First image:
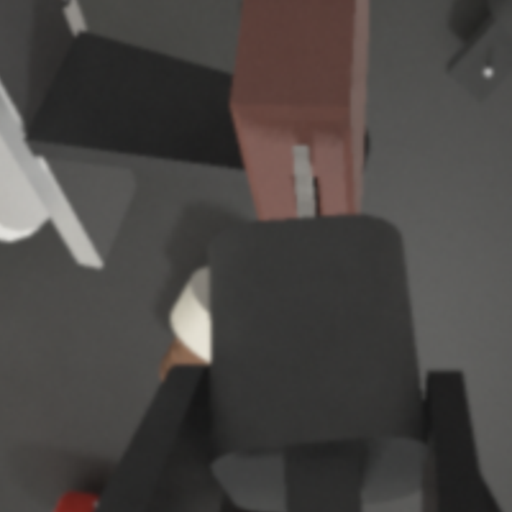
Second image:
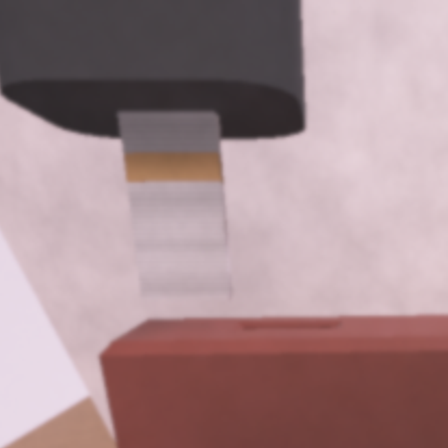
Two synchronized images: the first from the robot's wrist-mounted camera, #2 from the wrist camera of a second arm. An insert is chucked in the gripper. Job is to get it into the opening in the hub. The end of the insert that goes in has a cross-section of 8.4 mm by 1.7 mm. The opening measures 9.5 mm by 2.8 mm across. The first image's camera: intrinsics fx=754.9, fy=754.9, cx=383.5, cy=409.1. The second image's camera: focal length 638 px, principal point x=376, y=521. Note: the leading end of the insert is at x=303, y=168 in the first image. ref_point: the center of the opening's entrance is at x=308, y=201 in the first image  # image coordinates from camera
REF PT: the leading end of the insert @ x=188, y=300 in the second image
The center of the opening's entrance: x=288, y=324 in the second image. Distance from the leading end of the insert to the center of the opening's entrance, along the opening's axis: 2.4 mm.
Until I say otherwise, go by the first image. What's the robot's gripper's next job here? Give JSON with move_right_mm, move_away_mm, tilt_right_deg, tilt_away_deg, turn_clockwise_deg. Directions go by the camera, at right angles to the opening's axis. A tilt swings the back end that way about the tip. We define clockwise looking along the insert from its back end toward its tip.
{"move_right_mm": 1.0, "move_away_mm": 9.6, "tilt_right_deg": -7, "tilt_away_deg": 1, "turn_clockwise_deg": 0}

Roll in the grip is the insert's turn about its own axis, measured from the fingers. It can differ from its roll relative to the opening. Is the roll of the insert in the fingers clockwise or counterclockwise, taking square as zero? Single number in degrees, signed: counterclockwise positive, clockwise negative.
0
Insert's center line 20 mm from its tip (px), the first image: x=314, y=316
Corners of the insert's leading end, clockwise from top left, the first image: x=293, y=146, x=307, y=145, x=313, y=189, x=300, y=190
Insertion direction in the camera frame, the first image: [0.02, -0.93, 0.37]
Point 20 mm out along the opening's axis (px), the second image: x=272, y=79
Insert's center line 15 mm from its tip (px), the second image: x=169, y=120
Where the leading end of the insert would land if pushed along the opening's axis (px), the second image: x=191, y=325
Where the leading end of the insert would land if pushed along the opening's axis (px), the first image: x=305, y=152
